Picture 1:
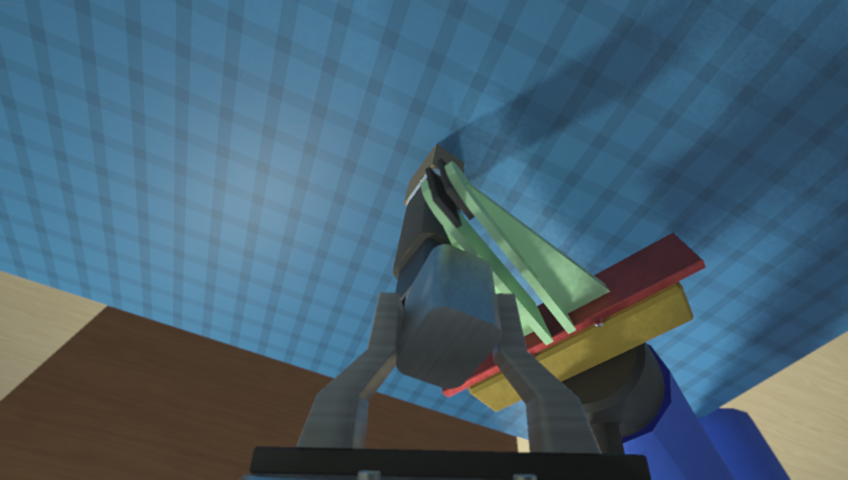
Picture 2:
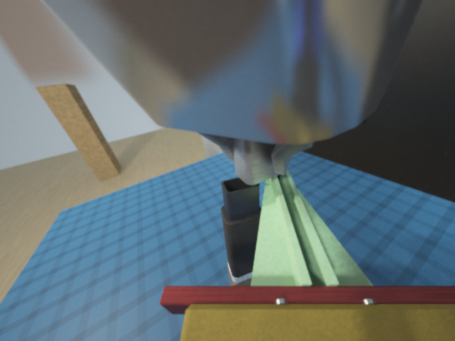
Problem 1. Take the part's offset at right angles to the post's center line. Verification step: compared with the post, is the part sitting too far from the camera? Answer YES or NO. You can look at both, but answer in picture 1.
NO

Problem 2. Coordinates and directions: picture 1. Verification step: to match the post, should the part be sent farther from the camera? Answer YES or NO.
YES

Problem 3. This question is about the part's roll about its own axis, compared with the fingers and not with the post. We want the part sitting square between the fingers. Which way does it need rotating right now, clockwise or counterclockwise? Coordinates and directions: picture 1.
It needs rotating counterclockwise, by 27°.

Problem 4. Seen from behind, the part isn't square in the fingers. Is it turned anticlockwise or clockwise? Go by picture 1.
clockwise

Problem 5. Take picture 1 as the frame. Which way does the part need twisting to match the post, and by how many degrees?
Clockwise, 9°

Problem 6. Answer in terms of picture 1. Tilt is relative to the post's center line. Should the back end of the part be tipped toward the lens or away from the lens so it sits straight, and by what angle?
Toward the lens, 2°

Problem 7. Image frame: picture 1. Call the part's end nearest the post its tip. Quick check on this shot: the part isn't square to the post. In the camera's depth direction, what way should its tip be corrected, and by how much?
Away from the camera, 2°

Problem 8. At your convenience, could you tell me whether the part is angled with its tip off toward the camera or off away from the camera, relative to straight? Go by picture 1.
Toward

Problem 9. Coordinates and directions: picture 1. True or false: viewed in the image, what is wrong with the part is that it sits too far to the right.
True
